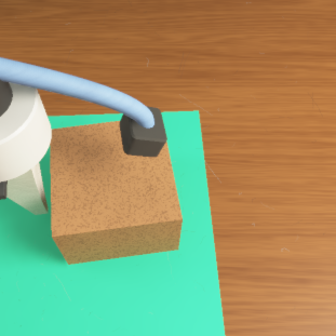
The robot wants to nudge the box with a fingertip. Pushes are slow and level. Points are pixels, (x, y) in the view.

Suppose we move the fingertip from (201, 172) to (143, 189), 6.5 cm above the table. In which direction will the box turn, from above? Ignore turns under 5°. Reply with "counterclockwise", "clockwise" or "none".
clockwise
